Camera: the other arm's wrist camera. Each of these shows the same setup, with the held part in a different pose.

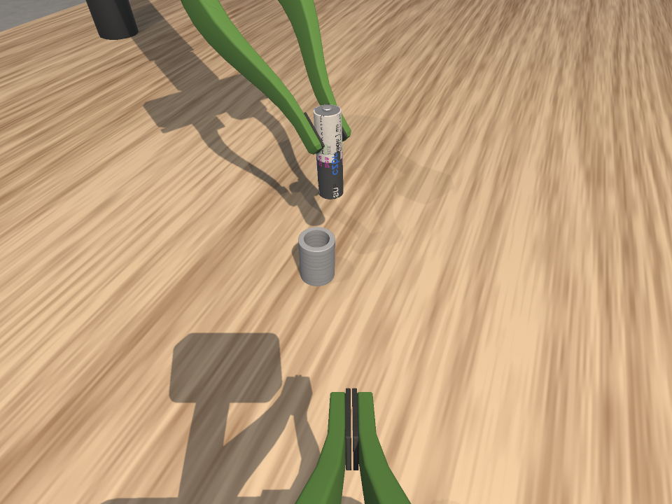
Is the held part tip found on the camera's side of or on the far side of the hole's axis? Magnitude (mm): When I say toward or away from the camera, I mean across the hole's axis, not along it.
far side, 16.7 mm

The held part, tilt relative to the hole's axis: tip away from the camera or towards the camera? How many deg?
towards, 3 degrees
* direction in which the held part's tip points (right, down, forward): [0.03, 0.75, 0.66]
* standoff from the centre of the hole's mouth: 20.5 mm

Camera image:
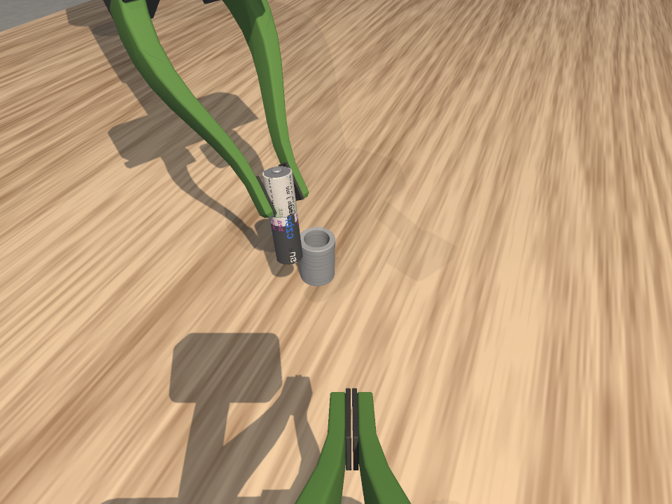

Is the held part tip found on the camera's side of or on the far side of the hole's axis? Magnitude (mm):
camera's side, 19.6 mm

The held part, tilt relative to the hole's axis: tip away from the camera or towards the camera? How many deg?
towards, 11 degrees
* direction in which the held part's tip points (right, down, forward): [0.06, 0.83, 0.56]
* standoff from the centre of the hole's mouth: 5.0 mm

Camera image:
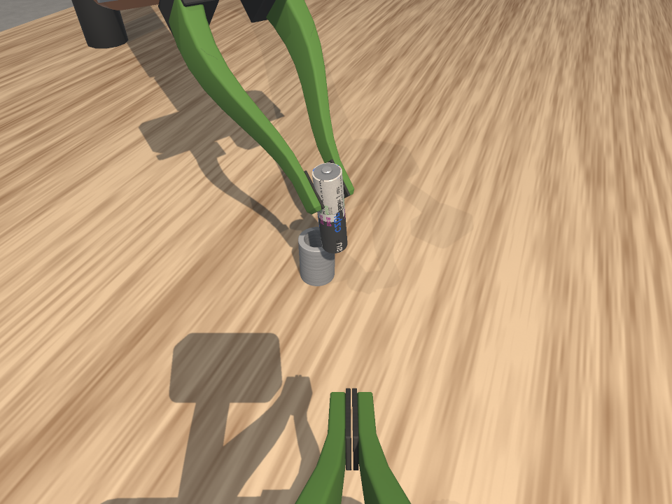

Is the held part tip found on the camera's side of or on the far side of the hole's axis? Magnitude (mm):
camera's side, 12.4 mm

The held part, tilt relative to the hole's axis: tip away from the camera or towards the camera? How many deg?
away, 3 degrees
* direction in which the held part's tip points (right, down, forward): [0.07, 0.67, 0.73]
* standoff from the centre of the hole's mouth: 7.1 mm

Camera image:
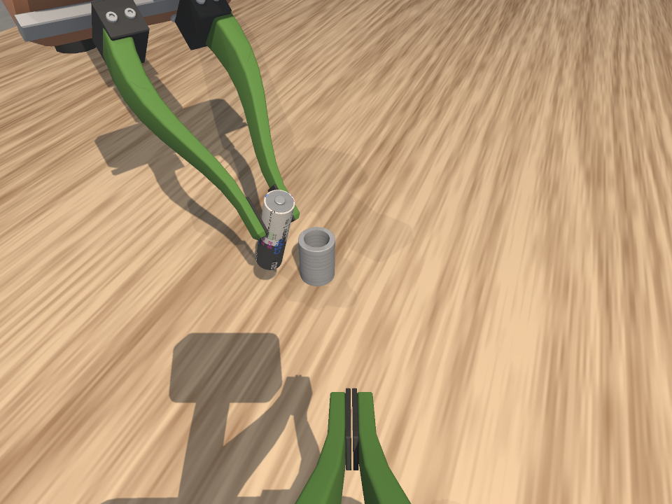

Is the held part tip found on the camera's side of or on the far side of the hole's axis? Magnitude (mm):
camera's side, 16.3 mm

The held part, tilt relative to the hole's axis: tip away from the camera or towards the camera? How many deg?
away, 13 degrees
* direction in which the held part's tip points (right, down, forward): [-0.22, 0.55, 0.81]
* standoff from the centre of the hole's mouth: 2.0 mm

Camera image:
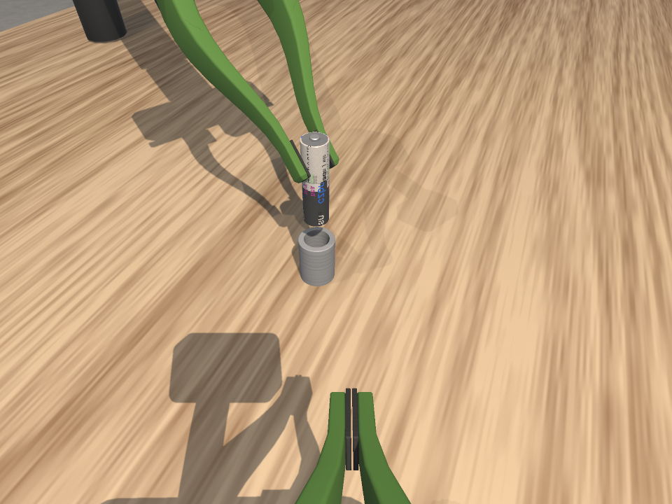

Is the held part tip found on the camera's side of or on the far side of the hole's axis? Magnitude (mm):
0.0 mm

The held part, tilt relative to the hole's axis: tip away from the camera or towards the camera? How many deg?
0 degrees
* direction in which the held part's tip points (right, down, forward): [-0.01, 0.72, 0.70]
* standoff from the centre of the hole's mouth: 15.1 mm

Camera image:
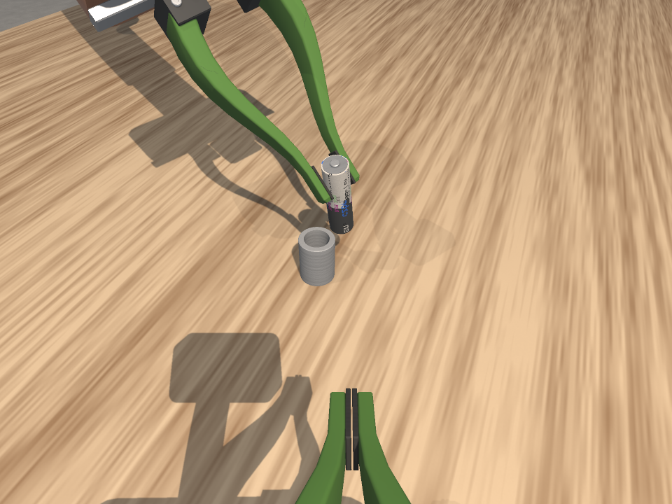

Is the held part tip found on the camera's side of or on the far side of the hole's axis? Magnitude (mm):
far side, 9.3 mm

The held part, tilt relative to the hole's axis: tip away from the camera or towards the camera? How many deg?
away, 12 degrees
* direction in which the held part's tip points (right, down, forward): [0.08, 0.56, 0.83]
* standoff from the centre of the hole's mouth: 2.7 mm

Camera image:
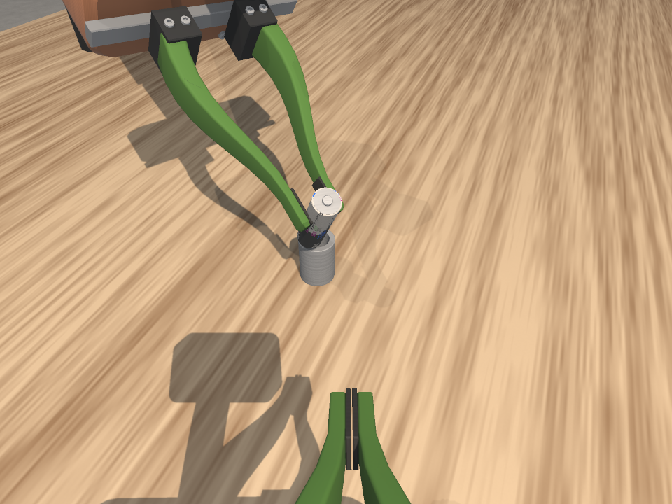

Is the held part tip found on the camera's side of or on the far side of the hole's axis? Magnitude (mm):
camera's side, 6.3 mm

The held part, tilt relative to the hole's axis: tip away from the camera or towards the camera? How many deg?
away, 29 degrees
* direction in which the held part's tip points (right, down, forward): [-0.21, 0.29, 0.93]
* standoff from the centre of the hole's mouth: 7.4 mm

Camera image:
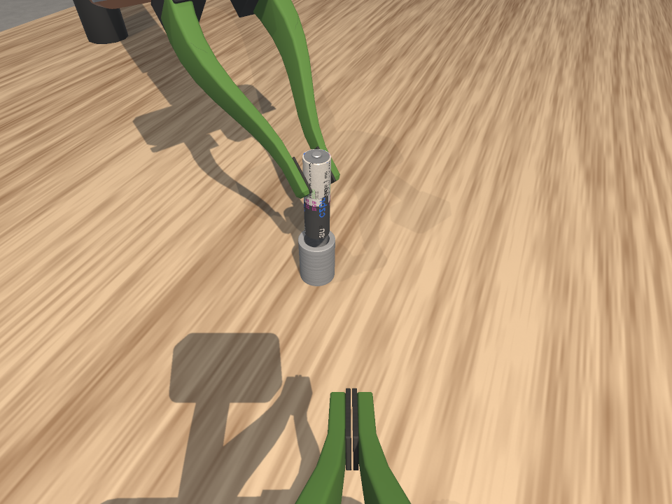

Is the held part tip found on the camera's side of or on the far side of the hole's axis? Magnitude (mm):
0.0 mm

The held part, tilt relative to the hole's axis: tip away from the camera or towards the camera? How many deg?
0 degrees
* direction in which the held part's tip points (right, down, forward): [-0.03, 0.72, 0.70]
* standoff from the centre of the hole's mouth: 5.6 mm
